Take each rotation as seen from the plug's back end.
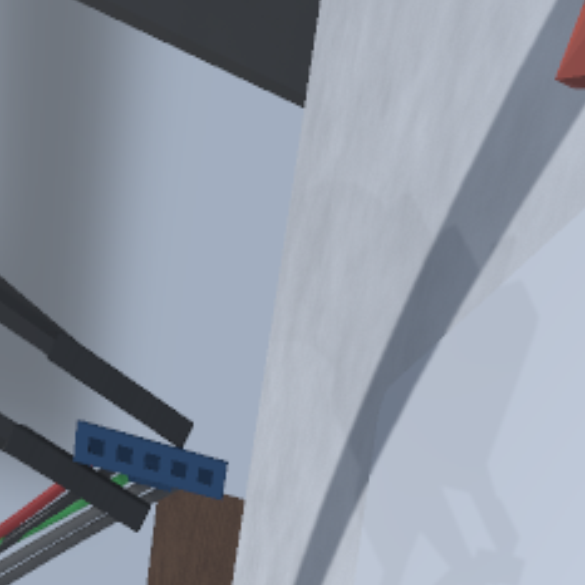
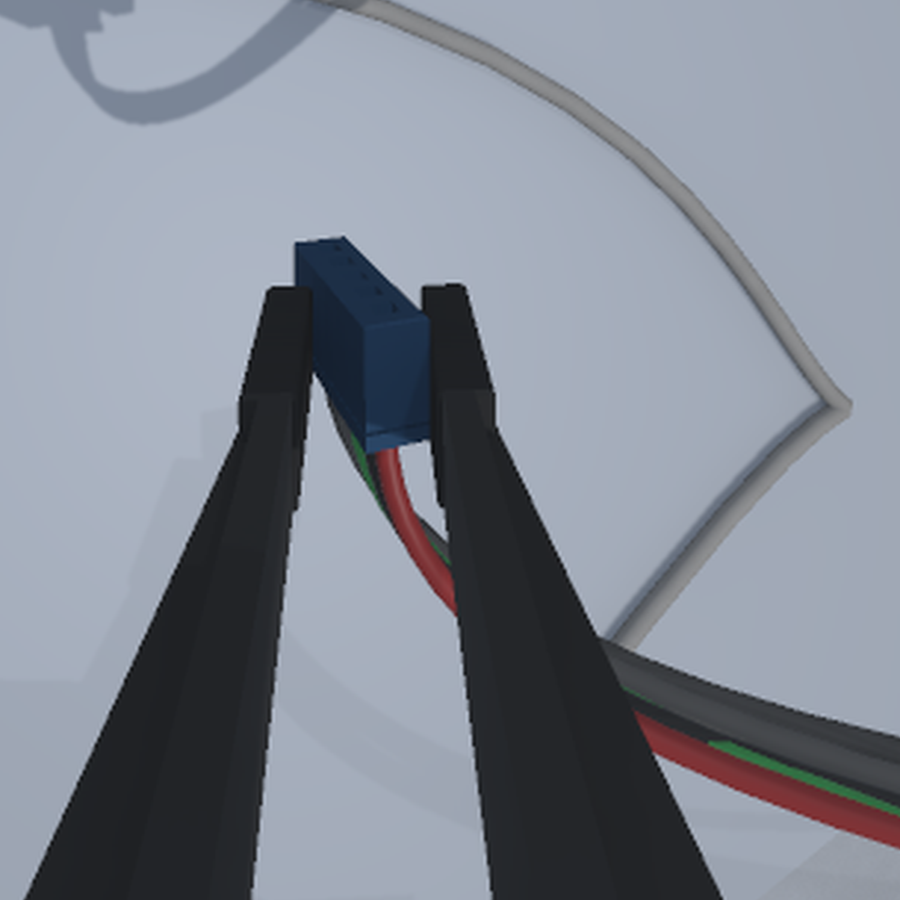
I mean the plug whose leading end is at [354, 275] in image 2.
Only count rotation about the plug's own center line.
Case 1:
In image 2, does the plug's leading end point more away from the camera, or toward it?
toward
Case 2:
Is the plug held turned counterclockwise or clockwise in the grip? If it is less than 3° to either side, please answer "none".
clockwise
